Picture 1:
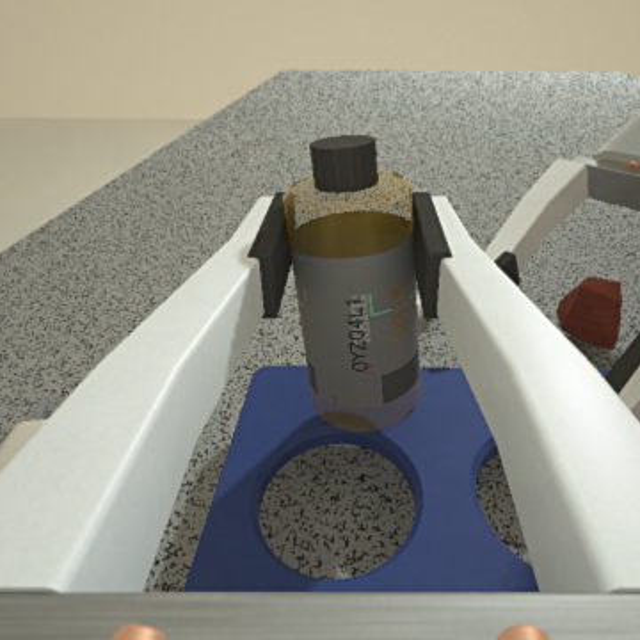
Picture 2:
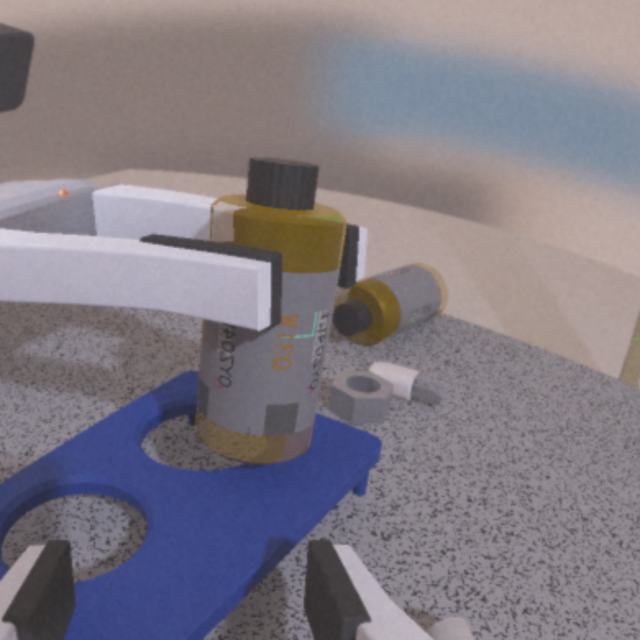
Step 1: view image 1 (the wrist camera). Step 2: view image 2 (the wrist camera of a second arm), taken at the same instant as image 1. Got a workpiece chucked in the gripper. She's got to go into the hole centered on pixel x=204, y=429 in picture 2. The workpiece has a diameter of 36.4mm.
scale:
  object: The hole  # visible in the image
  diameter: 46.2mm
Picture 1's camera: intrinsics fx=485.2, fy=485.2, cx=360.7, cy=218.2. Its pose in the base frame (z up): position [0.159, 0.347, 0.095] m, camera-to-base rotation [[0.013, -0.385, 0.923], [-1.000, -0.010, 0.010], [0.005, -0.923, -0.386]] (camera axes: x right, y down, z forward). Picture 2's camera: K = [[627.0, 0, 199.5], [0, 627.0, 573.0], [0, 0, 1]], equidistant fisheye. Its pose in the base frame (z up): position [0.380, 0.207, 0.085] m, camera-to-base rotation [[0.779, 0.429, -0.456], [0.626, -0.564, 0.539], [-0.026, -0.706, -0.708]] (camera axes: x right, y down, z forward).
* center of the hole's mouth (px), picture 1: [337, 490]
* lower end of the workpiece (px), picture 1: [366, 395]
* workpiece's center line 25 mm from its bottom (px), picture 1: [360, 331]
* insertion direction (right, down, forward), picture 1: [-0.01, 0.92, 0.39]
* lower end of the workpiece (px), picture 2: [252, 437]
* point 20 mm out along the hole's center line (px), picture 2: [202, 380]
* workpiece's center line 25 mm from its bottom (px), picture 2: [261, 365]
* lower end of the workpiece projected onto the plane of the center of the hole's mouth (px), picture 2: [251, 466]
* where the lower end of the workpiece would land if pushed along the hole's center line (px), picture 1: [366, 421]
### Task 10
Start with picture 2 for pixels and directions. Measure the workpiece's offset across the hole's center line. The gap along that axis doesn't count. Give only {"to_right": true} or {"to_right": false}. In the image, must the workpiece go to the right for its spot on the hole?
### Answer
{"to_right": false}
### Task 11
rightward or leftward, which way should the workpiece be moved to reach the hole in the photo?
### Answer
leftward
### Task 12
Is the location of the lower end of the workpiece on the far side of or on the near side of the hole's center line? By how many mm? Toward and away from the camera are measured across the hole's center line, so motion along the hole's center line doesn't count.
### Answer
near side, 22.7 mm
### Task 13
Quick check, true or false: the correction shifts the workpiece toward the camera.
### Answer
False
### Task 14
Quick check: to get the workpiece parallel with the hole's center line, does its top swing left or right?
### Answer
left
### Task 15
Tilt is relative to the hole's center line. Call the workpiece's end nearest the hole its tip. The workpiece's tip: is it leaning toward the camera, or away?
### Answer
toward
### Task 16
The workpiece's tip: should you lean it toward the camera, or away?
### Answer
away
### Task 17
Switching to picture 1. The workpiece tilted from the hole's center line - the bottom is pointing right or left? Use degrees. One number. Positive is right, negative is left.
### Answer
5
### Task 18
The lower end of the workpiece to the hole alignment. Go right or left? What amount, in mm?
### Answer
left, 9.2 mm
